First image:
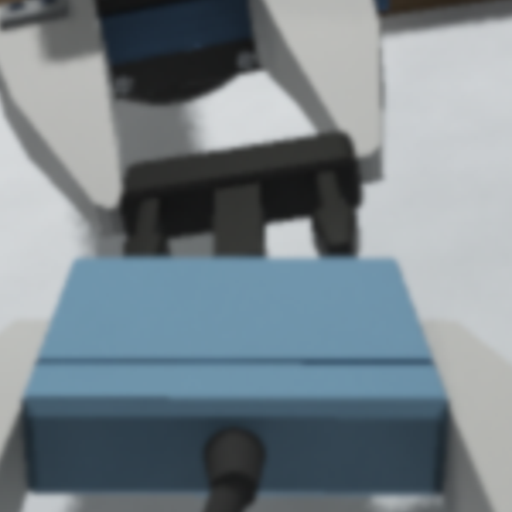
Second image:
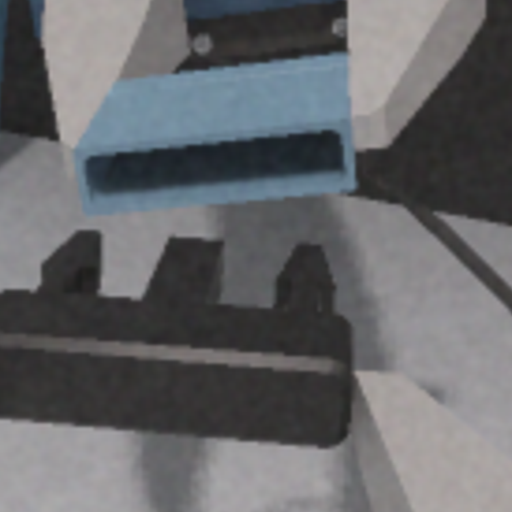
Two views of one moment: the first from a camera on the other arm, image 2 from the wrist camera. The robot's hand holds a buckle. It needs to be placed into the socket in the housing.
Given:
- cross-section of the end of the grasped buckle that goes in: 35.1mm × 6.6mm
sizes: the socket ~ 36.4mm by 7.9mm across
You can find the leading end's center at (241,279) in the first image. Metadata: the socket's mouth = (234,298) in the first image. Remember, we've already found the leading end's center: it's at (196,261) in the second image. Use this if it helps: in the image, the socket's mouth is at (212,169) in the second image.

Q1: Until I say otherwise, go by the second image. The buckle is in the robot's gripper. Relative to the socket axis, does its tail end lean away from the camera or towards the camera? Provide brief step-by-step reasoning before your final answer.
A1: Leading end at (196,261)
30 mm back along its center line: (163,352)
If it were straight, that would be at (167,375)
The difference has a component of 20.9 px towards the camera
At about 8.16 px/mm, that's 20.9 / 8.16 = 2.6 mm
Its tail end leans asin(2.6 / 30) = 5° that way, so its leading end points away from the camera
Answer: Towards
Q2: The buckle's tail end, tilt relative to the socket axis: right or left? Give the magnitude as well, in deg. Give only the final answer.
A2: 2 deg left
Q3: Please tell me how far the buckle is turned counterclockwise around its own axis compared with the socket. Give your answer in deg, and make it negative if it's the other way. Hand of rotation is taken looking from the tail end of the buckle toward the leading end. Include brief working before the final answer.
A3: Across its leading end, its midline runs from (75,252) to (321,269)
Matched to the socket, that would run from (77,271) to (321,250)
So it's rolled about 9° clockwise
Answer: -9
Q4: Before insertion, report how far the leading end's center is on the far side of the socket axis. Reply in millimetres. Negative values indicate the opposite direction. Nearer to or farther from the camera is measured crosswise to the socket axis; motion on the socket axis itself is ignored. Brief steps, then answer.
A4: The second image: leading end at (196,261), socket at (212,169)
The first image: leading end at (241,279), socket at (234,298)
Let g be the gap along the axis, d the offset away from the second image's camera, and s the offset to the right in the second image
s ≈ 1.1 mm
In the second image it looks 11.8 mm out along the axis: 0.35 g + 0.94 d - 0.01 s = 11.8
In the first image it looks 2.6 mm out along the axis: 0.39 g - 0.86 d - 0.34 s = 2.6
Solving: g = 19.4 mm, d = 5.3 mm
Answer: 5.3
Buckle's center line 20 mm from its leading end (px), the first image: (240,219)
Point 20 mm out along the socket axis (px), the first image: (234,240)
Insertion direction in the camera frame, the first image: [-0.02, 0.37, -0.93]
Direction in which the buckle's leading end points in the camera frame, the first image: [-0.02, 0.46, -0.89]
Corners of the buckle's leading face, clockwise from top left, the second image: (75,228), (323,244), (319,293), (75,276)
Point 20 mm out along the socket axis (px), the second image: (197,223)
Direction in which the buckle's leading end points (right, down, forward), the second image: [0.17, -0.35, 0.92]
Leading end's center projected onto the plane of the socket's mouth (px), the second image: (210,205)
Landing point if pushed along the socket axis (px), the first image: (242,338)
